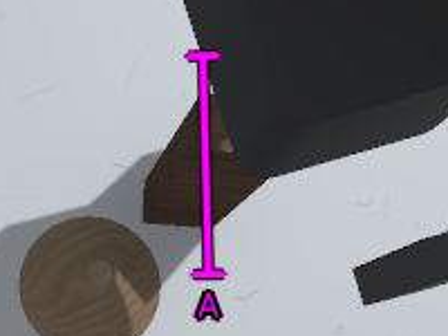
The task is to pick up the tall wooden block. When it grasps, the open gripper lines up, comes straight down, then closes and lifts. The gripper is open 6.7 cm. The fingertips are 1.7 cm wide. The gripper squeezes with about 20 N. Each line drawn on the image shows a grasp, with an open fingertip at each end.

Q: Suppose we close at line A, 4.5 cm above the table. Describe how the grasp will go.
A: It's held firmly, and lifts cleanly.
